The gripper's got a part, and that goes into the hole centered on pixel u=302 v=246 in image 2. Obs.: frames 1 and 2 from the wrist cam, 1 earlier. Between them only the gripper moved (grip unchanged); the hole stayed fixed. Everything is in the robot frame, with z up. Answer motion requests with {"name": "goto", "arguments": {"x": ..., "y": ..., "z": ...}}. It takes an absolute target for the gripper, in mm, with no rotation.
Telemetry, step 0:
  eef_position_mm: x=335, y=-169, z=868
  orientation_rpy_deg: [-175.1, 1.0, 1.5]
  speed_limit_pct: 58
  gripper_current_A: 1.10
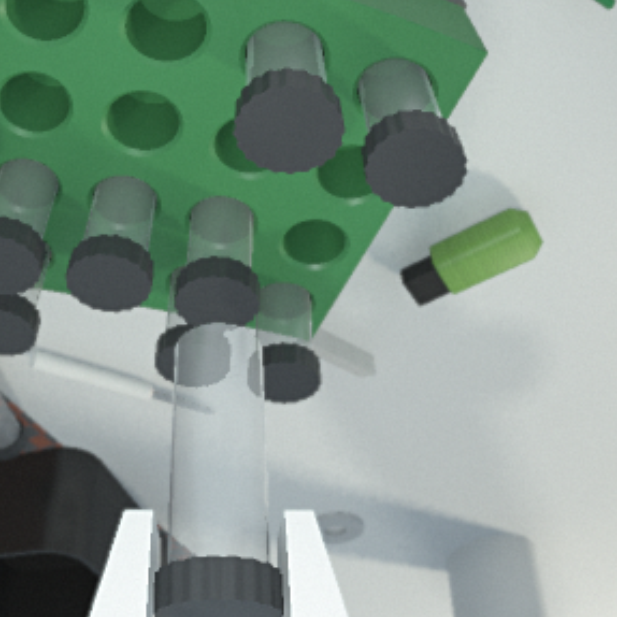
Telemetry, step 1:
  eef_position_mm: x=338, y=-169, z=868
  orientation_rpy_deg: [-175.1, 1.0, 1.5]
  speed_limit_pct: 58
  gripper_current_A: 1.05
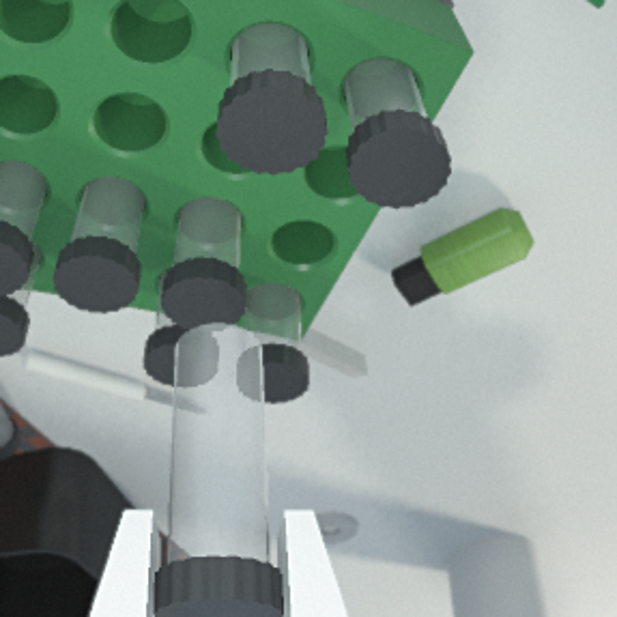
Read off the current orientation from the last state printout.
[-175.1, 1.0, 1.5]
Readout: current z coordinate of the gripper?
868
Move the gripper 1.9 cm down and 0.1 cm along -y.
{"name": "goto", "arguments": {"x": 338, "y": -170, "z": 849}}
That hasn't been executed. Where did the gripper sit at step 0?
x=335, y=-169, z=868
